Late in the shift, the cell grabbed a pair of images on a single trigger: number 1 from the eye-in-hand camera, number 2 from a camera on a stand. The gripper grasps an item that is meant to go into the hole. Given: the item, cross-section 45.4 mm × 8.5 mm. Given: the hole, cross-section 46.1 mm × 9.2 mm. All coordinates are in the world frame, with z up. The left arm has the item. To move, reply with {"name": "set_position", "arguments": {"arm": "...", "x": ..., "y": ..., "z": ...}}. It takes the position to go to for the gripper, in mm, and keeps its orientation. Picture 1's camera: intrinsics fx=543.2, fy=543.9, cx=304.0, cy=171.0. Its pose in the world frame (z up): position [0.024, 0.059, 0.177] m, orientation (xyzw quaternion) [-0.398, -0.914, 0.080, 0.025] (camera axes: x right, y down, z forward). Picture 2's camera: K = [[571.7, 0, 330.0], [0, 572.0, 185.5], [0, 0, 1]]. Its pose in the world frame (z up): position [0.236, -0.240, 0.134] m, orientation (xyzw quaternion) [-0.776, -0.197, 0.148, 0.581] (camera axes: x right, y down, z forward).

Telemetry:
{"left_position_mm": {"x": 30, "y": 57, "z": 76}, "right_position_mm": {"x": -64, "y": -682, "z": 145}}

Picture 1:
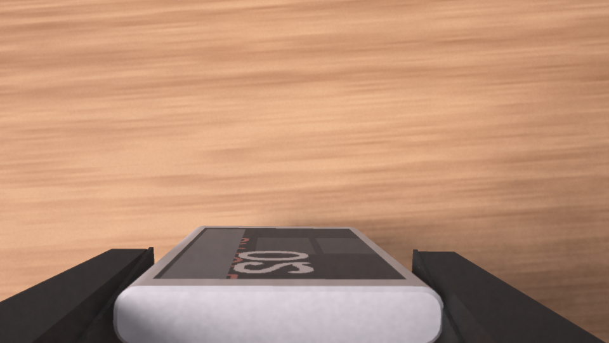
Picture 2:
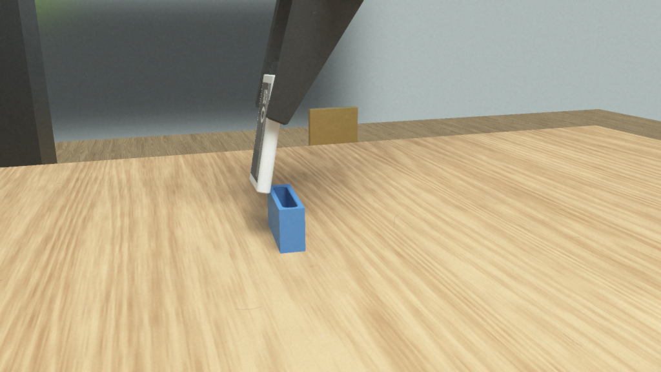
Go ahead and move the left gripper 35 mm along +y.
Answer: {"name": "set_position", "arguments": {"arm": "left", "x": 30, "y": 92, "z": 76}}
